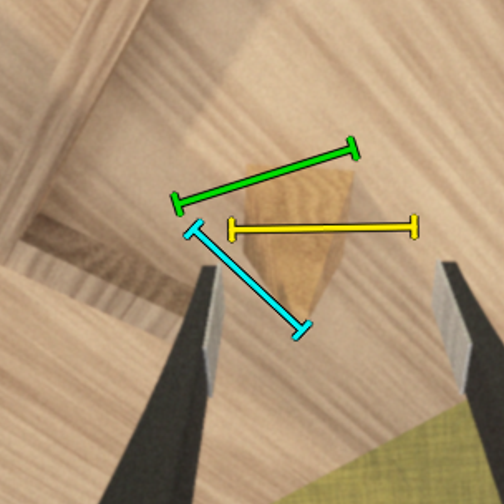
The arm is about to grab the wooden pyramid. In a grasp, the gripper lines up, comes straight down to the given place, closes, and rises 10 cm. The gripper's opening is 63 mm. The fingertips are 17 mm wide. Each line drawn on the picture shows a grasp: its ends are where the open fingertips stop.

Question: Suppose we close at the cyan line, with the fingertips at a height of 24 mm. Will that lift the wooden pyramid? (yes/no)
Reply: no
